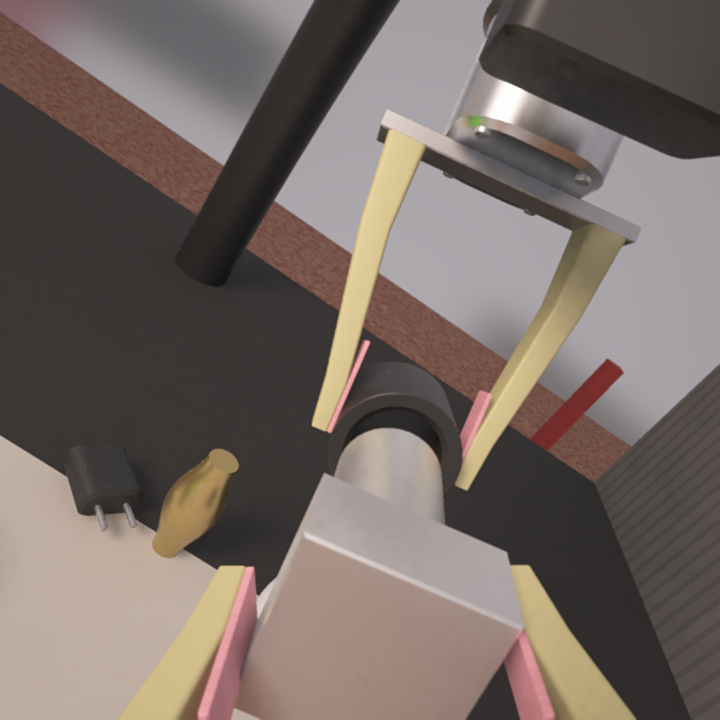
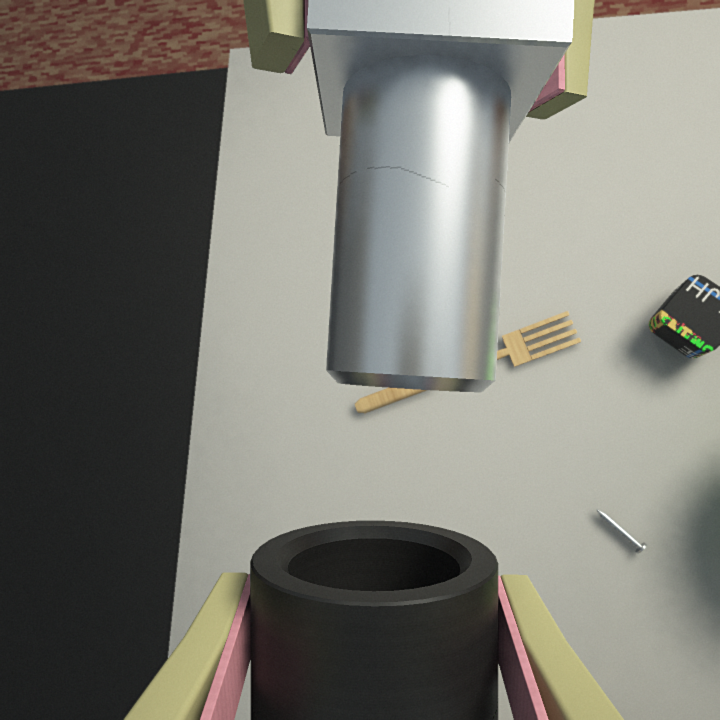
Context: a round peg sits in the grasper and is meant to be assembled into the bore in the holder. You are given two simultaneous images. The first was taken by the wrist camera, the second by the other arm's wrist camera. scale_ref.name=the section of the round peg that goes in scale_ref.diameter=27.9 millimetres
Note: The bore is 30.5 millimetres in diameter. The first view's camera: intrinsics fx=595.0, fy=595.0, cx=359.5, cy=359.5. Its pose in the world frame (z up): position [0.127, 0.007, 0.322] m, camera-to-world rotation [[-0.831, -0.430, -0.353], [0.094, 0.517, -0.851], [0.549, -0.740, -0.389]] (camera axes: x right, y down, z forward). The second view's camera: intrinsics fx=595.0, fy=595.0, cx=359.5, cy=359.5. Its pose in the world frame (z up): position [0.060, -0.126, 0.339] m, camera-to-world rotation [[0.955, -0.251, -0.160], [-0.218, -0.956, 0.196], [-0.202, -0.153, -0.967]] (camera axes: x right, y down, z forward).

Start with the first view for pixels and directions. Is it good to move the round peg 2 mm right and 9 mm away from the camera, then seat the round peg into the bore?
Not yet. Swing the round peg's rear end 4 degrees right, pivoting on its tip. Then make that move, and slide it straight in.
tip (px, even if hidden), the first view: (389, 473)
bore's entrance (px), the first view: (395, 456)
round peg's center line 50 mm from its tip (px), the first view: (375, 593)
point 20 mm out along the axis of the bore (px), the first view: (396, 486)
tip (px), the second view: (409, 387)
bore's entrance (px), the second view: (373, 553)
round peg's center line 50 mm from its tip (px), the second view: (426, 89)
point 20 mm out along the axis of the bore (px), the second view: (373, 441)
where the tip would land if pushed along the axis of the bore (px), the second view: (409, 567)
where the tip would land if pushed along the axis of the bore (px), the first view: (387, 430)
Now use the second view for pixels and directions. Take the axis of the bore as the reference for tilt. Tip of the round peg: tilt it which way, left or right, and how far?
3° to the right
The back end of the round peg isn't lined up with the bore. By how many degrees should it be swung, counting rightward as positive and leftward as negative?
-3°
